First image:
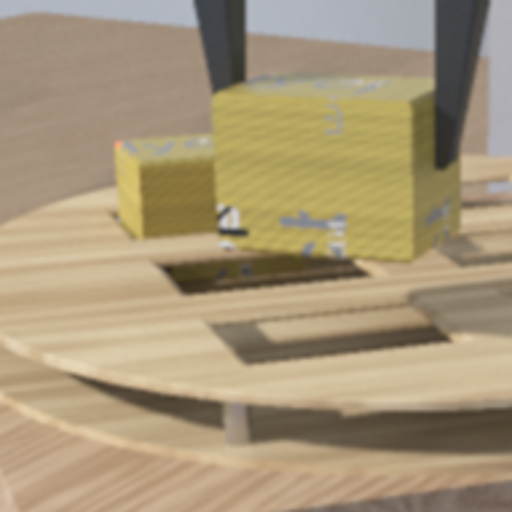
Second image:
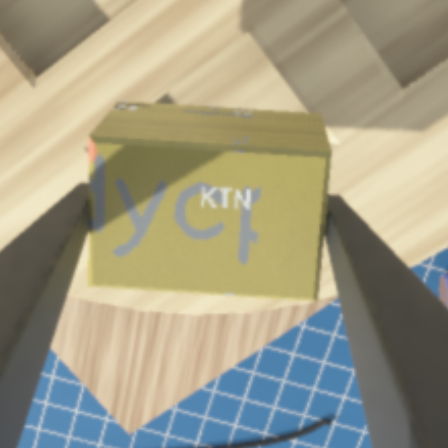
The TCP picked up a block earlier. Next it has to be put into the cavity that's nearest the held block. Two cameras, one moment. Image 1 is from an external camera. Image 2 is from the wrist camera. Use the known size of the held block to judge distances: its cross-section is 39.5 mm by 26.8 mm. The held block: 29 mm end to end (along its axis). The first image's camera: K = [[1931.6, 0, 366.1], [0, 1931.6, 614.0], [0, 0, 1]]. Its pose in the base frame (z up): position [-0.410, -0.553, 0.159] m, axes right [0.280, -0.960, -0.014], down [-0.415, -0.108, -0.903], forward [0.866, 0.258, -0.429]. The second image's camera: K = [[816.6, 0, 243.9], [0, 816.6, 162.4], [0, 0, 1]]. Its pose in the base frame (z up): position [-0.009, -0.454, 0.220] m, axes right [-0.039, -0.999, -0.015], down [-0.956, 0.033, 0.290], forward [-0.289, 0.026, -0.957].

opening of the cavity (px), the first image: (334, 328)
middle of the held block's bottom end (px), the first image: (341, 241)
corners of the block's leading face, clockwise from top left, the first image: (226, 250), (279, 221), (455, 233), (410, 264)
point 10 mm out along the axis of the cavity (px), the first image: (333, 279)
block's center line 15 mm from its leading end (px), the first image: (339, 163)
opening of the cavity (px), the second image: (211, 145)
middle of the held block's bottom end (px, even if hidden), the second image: (216, 171)
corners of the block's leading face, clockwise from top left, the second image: (124, 104), (316, 116), (305, 235), (122, 223)
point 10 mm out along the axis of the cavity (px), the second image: (208, 158)
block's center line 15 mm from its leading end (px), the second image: (211, 195)
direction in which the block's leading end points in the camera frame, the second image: [0.03, -0.28, 0.96]
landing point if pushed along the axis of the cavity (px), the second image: (220, 147)
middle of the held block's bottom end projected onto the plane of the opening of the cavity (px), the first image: (343, 330)
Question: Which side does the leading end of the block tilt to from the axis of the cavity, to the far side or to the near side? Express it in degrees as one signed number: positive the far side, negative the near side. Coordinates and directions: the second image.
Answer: 1
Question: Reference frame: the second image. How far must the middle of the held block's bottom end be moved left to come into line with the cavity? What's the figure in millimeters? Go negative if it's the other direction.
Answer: 2.1
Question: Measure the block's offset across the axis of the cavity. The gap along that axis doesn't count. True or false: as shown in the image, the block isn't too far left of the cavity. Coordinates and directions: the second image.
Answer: True
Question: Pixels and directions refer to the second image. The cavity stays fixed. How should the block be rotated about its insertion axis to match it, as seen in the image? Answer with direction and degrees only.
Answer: counterclockwise 40 degrees
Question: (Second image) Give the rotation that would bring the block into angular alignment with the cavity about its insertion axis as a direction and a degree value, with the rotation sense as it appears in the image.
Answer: anticlockwise 40 deg
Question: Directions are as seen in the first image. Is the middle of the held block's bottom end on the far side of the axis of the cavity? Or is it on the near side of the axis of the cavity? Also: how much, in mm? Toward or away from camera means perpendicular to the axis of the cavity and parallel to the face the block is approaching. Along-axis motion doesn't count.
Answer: 1.0 mm to the near side
